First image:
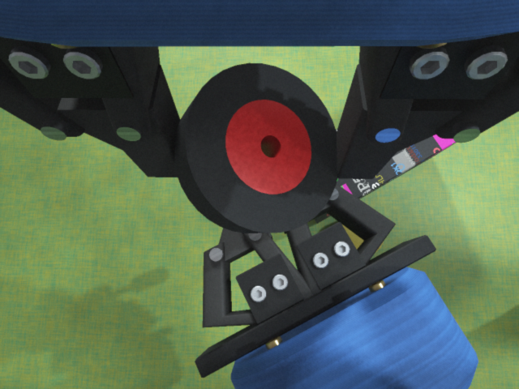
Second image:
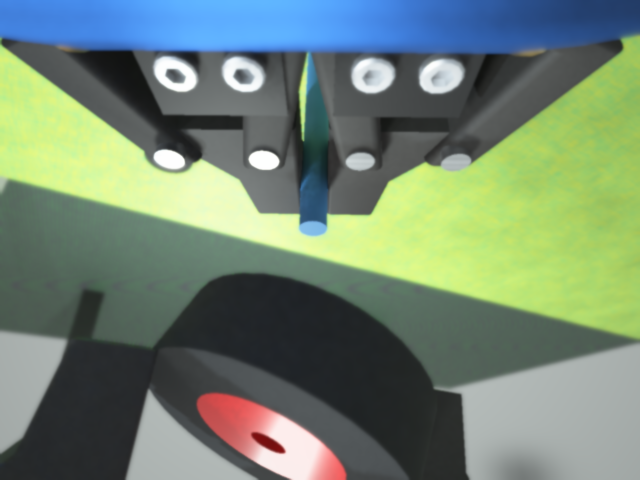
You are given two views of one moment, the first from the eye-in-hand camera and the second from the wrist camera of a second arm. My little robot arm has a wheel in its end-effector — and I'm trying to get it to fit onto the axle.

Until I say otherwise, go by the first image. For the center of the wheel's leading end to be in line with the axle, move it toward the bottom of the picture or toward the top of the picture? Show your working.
Leading end at (248, 158), axle at (255, 186)
Gap along the axis ≈ 23.3 mm
Pushed straight on, it lands at (252, 177)
Its miss has a component of 8.5 px toward the top of the picture
Scale that way ≈ 2.86 px/mm
Offset = 8.5 / 2.86 = 3.0 mm
Answer: Down

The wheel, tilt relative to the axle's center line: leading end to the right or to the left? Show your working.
Leading end at (248, 158)
10 mm back along its center line: (264, 149)
If it were straight, that would be at (246, 145)
The difference has a component of 18.2 px to the right
At about 4.07 px/mm, that's 18.2 / 4.07 = 4.5 mm
Its rear end leans asin(4.5 / 10) = 27° that way, so its leading end points to the left
Answer: Left

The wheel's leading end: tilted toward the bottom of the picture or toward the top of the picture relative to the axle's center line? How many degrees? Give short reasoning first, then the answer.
Leading end at (248, 158)
10 mm back along its center line: (264, 149)
If it were straight, that would be at (246, 145)
The difference has a component of 2.4 px toward the bottom of the picture
At about 3.89 px/mm, that's 2.4 / 3.89 = 0.6 mm
Its rear end leans asin(0.6 / 10) = 3° that way, so its leading end points toward the top of the picture
Answer: Up, 3 degrees
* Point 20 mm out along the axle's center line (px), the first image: (253, 171)
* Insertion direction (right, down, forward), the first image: [0.02, 0.19, 0.98]
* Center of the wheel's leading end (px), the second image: (307, 363)
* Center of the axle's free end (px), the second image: (312, 229)
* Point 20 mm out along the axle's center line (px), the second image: (309, 336)
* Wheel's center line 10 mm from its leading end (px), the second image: (279, 420)
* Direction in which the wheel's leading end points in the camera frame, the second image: [0.39, -0.63, 0.67]
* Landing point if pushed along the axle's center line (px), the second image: (311, 237)
